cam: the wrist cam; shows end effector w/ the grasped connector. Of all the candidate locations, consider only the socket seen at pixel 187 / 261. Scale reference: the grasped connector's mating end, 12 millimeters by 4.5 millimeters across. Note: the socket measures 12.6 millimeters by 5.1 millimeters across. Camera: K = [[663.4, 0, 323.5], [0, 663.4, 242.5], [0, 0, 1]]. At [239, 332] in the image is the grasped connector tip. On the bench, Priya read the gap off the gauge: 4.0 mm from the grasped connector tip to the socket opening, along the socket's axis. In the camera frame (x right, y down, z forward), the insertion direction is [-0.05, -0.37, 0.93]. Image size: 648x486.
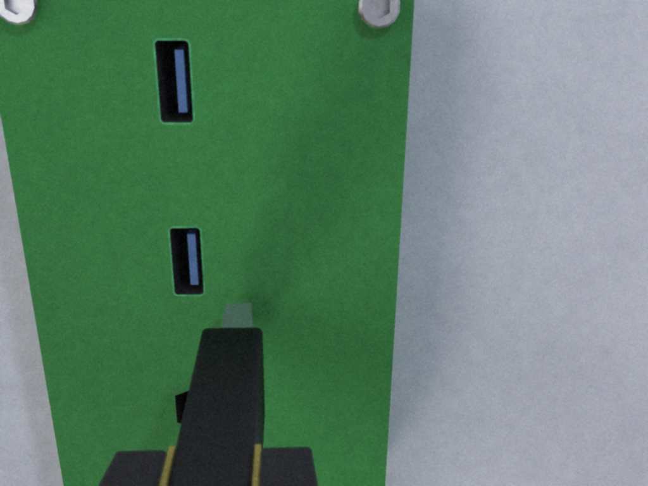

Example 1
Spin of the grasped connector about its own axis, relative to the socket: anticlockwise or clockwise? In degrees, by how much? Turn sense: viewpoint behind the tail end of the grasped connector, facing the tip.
0°
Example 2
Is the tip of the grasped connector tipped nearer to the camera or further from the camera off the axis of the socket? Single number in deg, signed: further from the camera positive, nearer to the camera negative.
-2
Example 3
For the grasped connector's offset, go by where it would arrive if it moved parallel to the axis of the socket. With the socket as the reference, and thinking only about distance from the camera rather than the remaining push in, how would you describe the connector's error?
Further from the camera than the target
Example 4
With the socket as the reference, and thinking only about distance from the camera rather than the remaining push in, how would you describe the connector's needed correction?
Closer to the camera
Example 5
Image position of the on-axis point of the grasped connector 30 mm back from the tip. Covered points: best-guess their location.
[224, 450]
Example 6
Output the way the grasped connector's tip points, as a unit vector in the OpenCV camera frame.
[-0.05, -0.41, 0.91]
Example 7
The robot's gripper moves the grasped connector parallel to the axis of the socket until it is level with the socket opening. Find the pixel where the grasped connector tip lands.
[241, 321]
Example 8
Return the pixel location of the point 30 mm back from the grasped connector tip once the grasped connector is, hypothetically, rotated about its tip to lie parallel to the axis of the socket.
[224, 444]
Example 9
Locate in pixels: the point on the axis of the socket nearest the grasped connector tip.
[183, 271]
